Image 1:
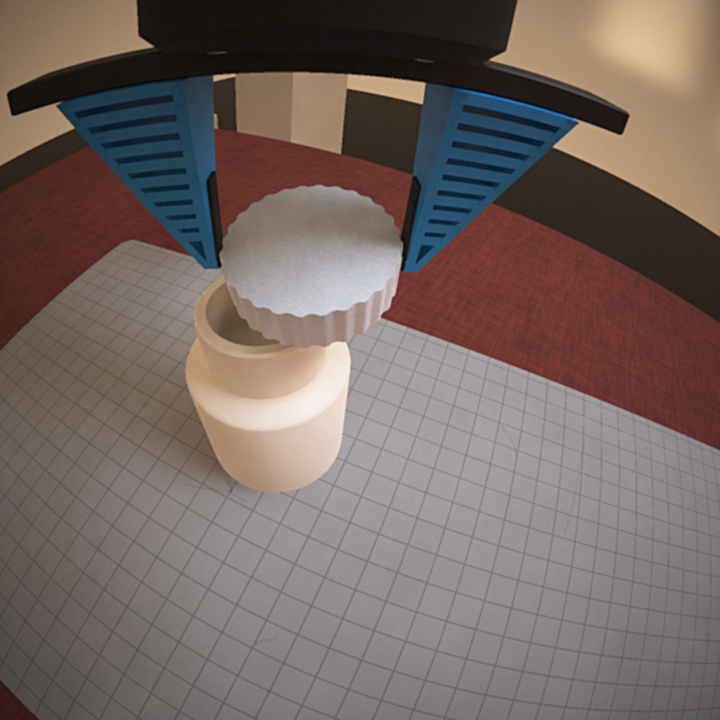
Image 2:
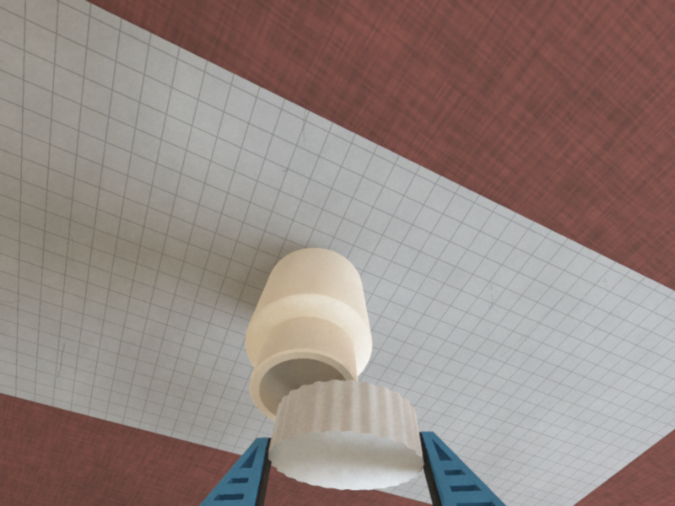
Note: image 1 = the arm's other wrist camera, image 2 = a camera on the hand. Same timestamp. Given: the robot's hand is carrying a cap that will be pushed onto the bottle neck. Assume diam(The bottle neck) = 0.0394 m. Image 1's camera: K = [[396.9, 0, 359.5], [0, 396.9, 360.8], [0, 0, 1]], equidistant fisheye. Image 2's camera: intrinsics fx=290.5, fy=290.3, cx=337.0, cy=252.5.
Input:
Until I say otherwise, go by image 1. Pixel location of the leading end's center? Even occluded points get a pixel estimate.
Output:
(313, 275)

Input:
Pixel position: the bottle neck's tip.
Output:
(261, 304)

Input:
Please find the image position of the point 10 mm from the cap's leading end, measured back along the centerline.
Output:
(311, 249)

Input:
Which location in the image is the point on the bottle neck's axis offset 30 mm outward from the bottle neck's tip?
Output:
(253, 210)

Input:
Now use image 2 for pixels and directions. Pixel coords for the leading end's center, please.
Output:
(346, 417)

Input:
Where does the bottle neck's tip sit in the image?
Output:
(304, 393)

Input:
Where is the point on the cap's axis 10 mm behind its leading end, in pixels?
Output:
(345, 452)

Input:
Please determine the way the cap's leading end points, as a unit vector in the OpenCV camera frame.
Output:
[0.05, -0.59, 0.80]

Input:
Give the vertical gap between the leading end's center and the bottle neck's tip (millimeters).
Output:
10.3 mm

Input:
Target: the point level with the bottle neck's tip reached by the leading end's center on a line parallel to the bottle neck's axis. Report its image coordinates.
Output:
(344, 390)

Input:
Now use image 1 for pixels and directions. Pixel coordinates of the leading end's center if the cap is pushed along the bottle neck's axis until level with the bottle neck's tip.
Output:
(312, 304)

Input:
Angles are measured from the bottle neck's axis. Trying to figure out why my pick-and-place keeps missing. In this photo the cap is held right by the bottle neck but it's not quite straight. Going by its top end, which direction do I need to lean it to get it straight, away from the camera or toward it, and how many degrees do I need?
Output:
Away from the camera, 12°

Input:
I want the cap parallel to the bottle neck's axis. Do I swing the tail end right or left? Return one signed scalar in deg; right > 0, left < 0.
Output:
5

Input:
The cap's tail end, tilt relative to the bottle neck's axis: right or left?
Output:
Left
